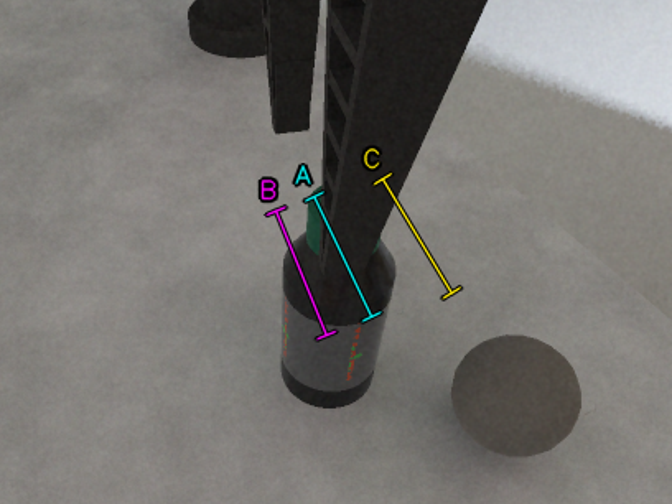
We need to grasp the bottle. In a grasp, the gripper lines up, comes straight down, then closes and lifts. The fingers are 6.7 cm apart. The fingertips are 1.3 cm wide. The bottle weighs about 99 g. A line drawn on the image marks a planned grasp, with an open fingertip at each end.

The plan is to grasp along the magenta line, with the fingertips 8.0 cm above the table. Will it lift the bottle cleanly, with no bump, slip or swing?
No.
